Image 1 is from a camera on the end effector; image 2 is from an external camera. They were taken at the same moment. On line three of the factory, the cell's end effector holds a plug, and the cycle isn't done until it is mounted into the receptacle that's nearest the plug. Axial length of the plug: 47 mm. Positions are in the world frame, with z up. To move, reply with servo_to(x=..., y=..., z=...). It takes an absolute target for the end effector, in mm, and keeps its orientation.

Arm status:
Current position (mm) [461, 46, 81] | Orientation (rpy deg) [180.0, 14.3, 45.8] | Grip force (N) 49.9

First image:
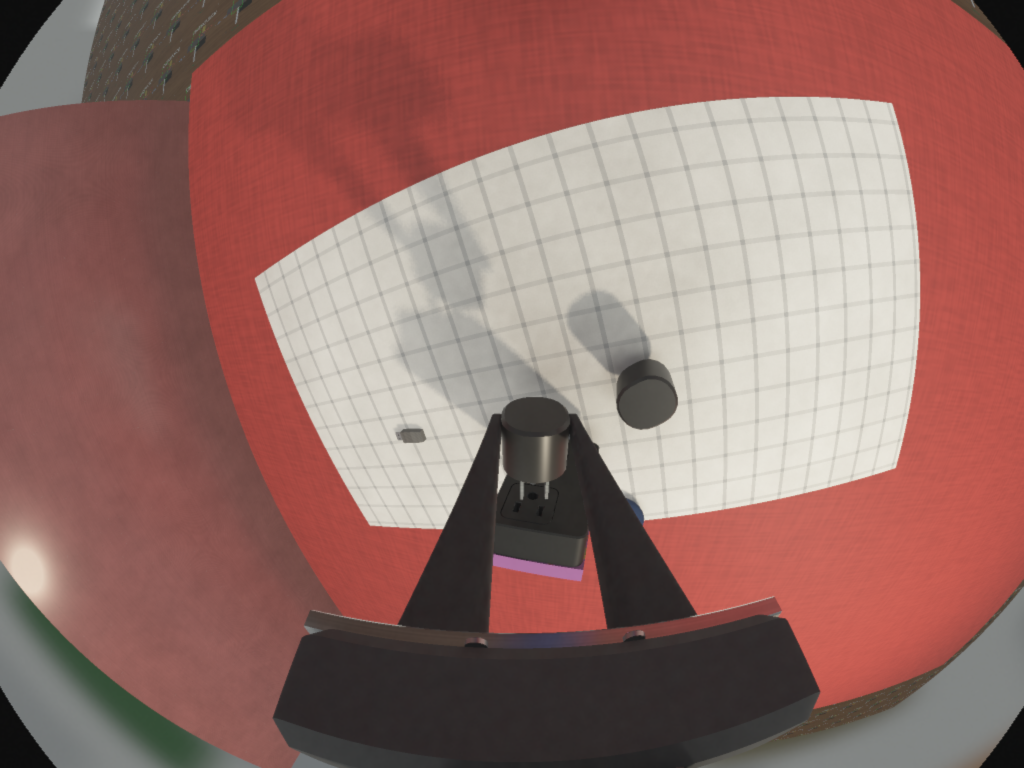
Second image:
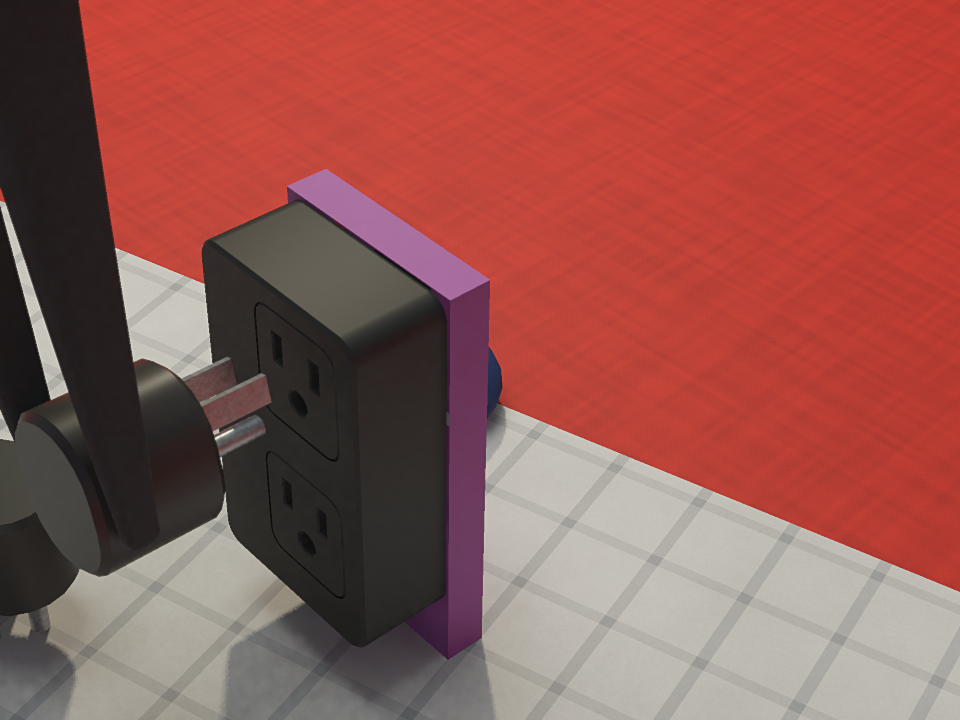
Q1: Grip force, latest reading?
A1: 49.9 N
